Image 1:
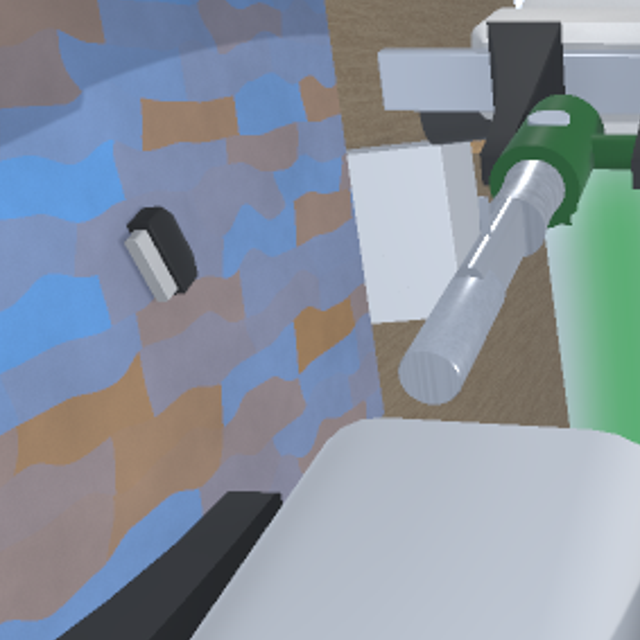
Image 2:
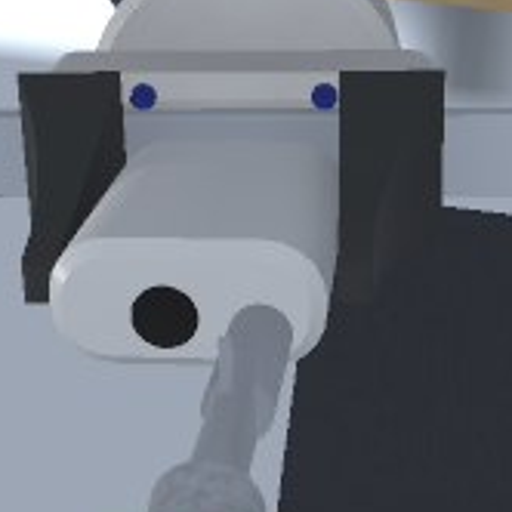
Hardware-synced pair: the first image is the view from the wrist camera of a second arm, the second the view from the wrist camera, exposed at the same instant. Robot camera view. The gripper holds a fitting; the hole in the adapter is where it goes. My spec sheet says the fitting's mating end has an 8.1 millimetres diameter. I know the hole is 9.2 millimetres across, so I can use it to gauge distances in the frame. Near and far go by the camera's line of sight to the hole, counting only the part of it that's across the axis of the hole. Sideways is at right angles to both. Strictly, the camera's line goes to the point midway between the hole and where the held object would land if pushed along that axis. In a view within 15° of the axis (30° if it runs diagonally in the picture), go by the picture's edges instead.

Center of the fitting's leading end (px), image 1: (429, 378)
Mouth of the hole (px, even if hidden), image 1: (525, 496)
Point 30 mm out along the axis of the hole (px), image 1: (576, 346)
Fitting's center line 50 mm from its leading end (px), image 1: (524, 205)
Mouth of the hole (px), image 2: (164, 317)
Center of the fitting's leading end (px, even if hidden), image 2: (260, 332)
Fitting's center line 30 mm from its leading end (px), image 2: (225, 452)
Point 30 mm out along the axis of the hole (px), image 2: (114, 428)
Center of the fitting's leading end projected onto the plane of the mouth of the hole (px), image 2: (273, 288)
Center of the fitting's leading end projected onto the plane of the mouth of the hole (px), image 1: (386, 451)
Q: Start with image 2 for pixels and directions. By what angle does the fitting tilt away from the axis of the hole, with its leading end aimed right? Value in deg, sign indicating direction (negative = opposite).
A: 1
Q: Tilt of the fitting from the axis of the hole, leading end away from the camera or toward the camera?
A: Away
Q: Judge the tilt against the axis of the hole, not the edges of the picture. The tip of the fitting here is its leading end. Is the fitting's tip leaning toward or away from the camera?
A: It's leaning away from the camera.
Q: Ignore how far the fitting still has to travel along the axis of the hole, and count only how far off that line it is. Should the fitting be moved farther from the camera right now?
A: Yes
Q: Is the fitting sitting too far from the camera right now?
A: No
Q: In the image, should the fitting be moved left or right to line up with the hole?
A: Left
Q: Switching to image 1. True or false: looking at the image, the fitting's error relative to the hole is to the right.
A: False
